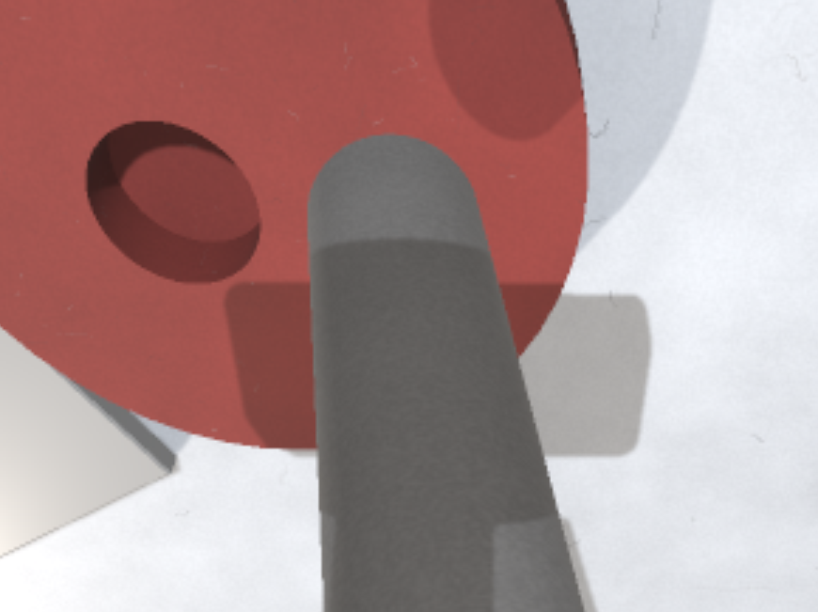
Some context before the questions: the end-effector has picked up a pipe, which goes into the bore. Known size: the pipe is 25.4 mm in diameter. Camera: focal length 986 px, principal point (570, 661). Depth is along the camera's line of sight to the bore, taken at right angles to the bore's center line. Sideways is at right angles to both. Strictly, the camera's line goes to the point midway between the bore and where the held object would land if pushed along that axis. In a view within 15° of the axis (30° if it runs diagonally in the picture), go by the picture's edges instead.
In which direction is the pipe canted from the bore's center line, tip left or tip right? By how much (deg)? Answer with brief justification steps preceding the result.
Tip at (394, 223)
50 mm back along its center line: (426, 433)
If it were straight, that would be at (364, 437)
The difference has a component of 56.5 px right
At about 8.65 px/mm, that's 56.5 / 8.65 = 6.5 mm
Its tail end leans asin(6.5 / 50) = 7° that way, so its tip points left
So: 7° left
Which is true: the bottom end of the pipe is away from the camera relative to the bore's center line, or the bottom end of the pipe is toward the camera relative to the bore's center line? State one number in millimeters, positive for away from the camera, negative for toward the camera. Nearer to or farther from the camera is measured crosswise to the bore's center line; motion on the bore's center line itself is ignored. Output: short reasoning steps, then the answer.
Tip at (394, 223), bore at (175, 207)
Gap along the axis ≈ 13.5 mm
Pushed straight in, it lands at (401, 179)
Its miss has a component of 117.2 px toward the camera
Scale that way ≈ 5.87 px/mm
Offset = 117.2 / 5.87 = 20.0 mm
So: -20.0
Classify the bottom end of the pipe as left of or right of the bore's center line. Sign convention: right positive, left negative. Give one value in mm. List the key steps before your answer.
Tip at (394, 223), bore at (175, 207)
Gap along the axis ≈ 13.5 mm
Pushed straight in, it lands at (401, 179)
Its miss has a component of 211.2 px right
Scale that way ≈ 6.87 px/mm
Offset = 211.2 / 6.87 = 30.7 mm
So: 30.7
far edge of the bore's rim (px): (160, 276)
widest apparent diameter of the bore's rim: 192 px
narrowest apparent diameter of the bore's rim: 143 px
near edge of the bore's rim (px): (191, 130)
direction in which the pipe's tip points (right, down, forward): [-0.18, -0.77, 0.61]
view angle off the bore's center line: 31°
